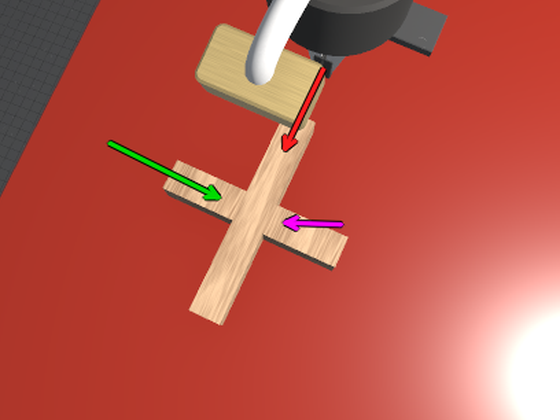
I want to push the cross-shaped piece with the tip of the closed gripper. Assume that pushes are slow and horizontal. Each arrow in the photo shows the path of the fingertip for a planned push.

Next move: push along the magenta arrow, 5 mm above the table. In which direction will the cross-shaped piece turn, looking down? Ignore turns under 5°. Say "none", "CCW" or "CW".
CW
